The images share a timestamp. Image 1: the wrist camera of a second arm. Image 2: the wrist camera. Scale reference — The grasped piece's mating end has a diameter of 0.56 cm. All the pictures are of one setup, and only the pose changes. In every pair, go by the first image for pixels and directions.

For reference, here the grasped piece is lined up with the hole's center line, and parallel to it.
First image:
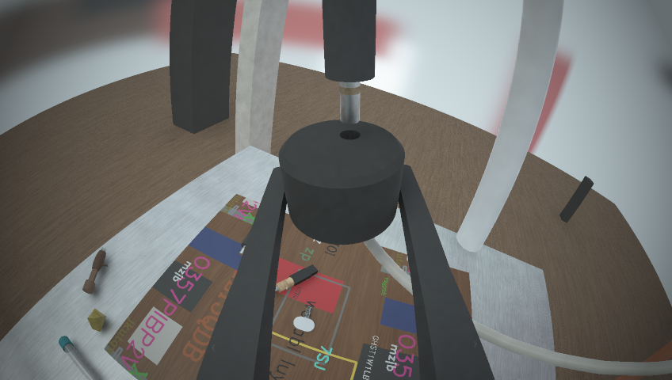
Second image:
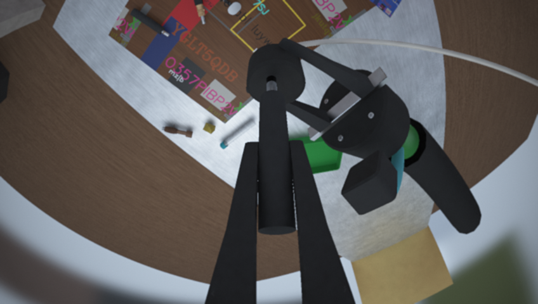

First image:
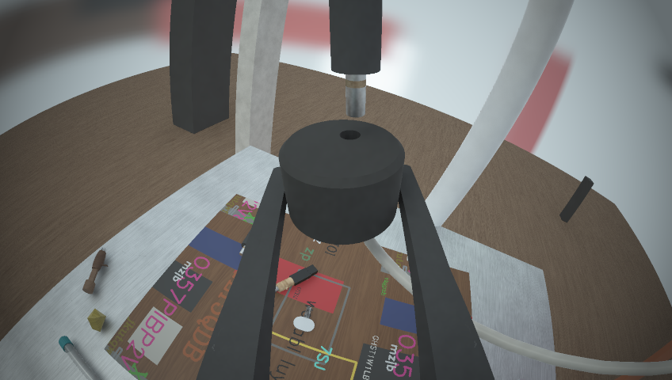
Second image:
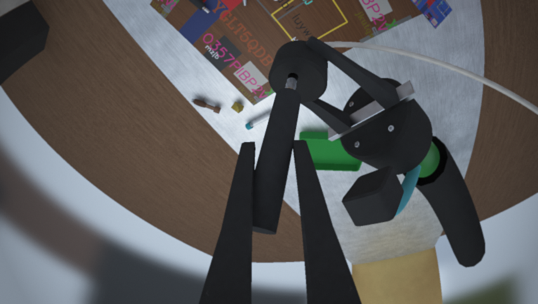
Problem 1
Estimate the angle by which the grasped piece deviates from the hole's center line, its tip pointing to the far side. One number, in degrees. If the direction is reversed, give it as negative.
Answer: 0.0
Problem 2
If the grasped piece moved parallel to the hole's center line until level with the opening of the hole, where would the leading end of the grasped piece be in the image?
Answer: (355, 133)
